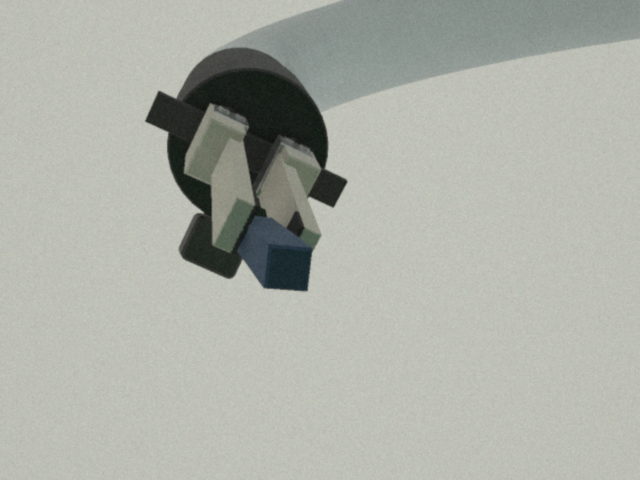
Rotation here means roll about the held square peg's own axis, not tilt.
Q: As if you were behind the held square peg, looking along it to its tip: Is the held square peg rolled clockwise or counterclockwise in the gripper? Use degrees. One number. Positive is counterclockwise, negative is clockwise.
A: -18
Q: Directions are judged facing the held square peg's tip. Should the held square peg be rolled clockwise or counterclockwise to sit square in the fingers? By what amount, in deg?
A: Clockwise, 18 deg
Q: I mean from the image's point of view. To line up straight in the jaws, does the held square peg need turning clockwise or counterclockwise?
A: Clockwise
